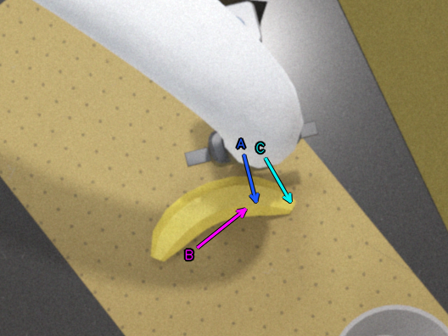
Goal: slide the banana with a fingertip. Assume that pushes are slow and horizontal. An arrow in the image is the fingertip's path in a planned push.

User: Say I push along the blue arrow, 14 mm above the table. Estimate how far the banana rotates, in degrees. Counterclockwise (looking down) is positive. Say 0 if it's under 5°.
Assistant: -22
